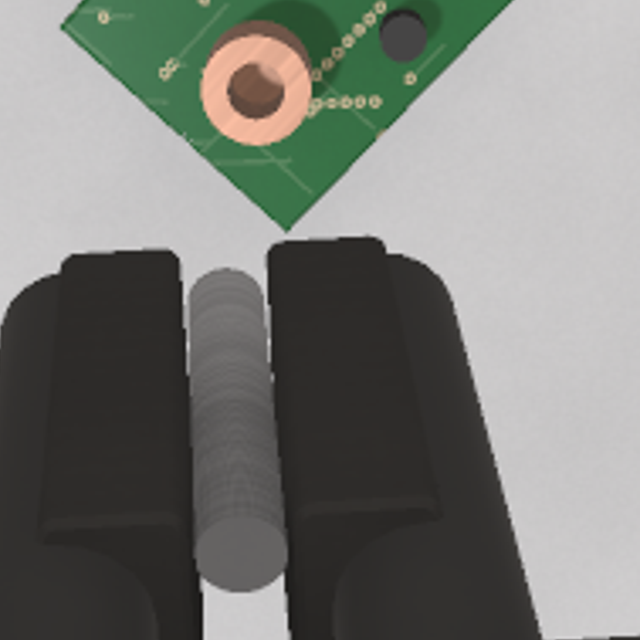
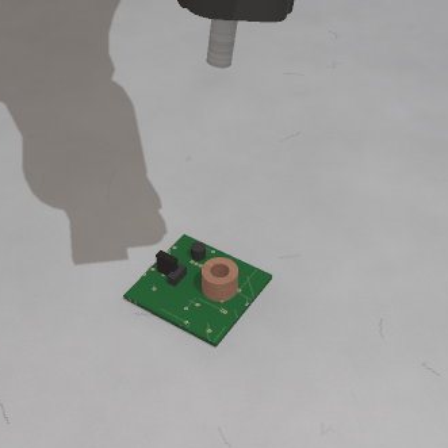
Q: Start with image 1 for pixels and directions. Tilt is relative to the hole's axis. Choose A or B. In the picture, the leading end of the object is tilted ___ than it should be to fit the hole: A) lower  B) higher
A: B

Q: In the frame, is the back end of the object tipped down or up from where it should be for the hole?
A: down

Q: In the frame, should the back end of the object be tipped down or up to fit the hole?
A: up

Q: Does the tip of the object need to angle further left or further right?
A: Further right

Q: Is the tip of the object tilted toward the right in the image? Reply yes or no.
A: no
